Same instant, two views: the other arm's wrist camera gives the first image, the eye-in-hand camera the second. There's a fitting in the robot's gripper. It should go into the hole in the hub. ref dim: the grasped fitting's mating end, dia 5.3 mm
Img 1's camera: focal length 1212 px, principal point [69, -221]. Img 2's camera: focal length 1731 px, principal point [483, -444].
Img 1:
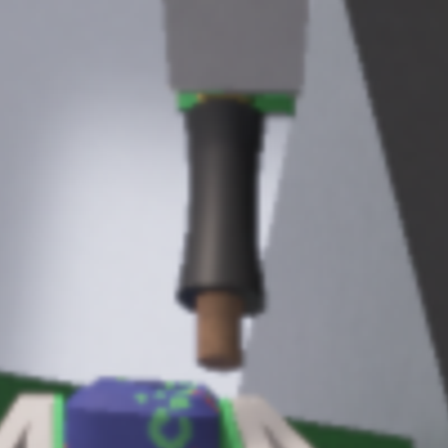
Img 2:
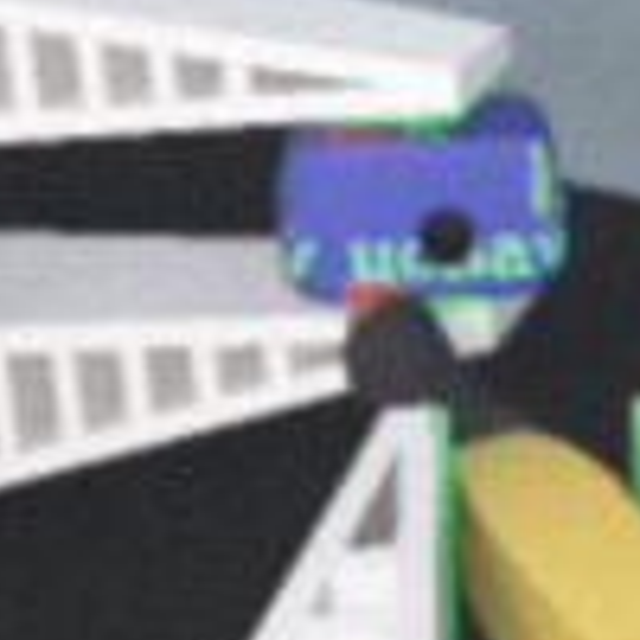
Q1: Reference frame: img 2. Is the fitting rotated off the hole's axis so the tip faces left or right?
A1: left
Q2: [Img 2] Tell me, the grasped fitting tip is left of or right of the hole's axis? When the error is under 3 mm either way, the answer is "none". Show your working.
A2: Tip at [370, 320], hole at [447, 237]
Gap along the axis ≈ 2.8 mm
Pushed straight in, it lands at [371, 307]
Its miss has a component of 75.5 px left
Scale that way ≈ 10.22 px/mm
Offset = 75.5 / 10.22 = 7.4 mm
So: left
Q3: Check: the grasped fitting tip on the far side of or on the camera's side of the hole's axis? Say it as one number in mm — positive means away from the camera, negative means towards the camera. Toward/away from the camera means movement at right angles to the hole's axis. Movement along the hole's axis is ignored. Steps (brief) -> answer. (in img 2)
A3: Img 2: tip at [370, 320], hole at [447, 237]
Img 1: tip at [218, 364], hole at [160, 385]
Let g be the gap along the axis, d the offset away from img 2's camera, and s the offset to the right in img 2
s ≈ -7.4 mm
In img 2 it looks 7.0 mm out along the axis: 0.38 g + 0.92 d + 0.05 s = 7.0
In img 1 it looks 2.3 mm out along the axis: 1.0 g - 0.01 d + 0.06 s = 2.3
Solving: g = 2.8 mm, d = 6.8 mm
So: 6.8
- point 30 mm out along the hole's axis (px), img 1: [166, 108]
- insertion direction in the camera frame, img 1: [-0.05, 0.92, -0.39]
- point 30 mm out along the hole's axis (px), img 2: [453, 389]
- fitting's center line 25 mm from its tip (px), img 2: [470, 449]
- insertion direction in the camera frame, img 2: [-0.04, -0.01, 1.00]
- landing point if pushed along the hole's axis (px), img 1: [218, 394]
